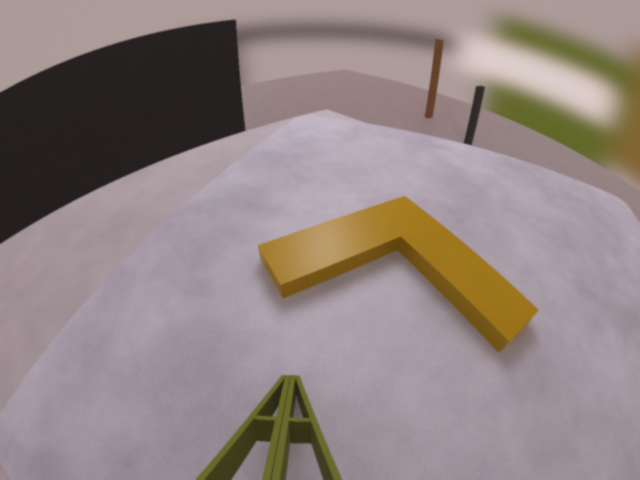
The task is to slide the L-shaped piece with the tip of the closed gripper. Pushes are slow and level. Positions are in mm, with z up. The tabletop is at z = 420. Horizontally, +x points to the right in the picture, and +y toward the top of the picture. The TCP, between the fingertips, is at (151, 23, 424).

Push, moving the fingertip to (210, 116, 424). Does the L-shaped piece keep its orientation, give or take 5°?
No
